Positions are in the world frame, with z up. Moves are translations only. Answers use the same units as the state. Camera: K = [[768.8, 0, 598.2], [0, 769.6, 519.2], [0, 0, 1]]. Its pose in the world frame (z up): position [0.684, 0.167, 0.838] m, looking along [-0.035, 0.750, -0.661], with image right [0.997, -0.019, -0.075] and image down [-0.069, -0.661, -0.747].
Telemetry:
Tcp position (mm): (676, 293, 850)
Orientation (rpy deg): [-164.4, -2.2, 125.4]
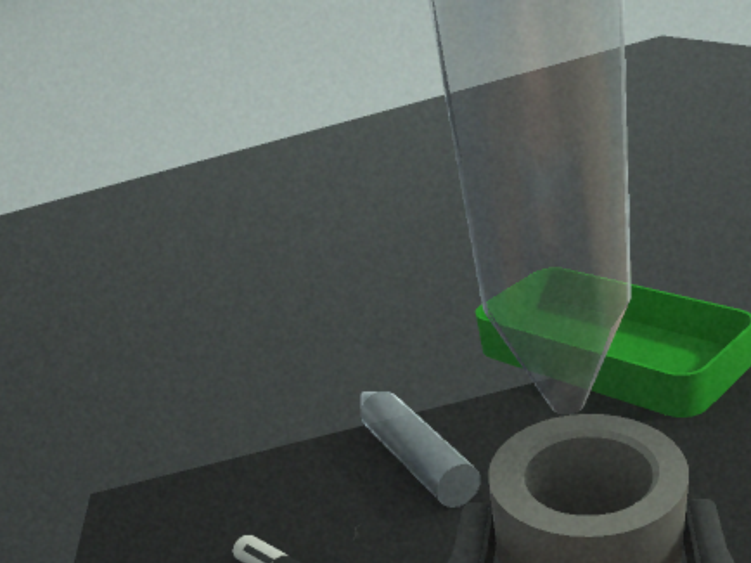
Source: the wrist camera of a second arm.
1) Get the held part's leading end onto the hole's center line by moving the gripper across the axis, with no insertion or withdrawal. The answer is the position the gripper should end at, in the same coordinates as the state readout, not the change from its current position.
(680, 296, 850)
